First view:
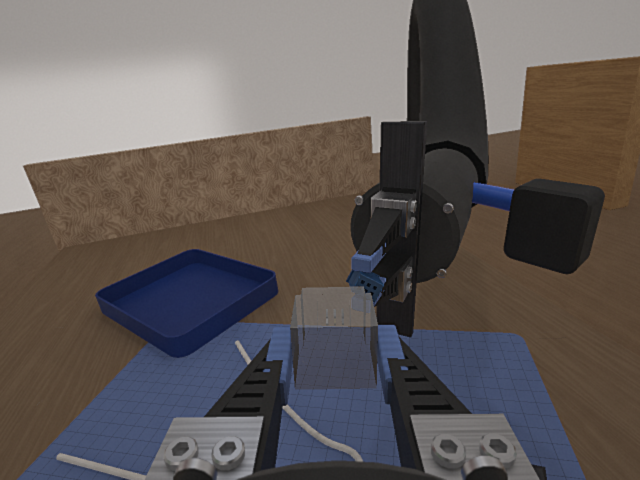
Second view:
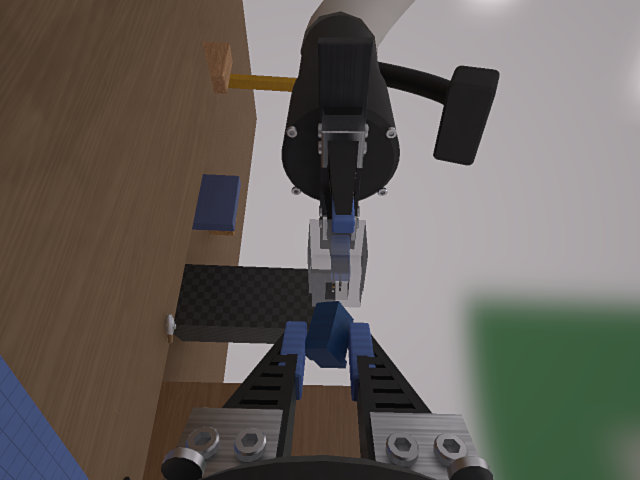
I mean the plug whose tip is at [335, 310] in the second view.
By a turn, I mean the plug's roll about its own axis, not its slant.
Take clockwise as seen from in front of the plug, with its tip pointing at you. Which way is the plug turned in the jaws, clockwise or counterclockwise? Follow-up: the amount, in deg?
clockwise, 29°
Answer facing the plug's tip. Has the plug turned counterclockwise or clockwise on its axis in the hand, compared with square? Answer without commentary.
clockwise
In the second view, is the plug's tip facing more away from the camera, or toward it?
away
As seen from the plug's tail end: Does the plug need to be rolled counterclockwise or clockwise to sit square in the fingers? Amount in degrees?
clockwise, 29°
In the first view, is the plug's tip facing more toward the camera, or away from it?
toward
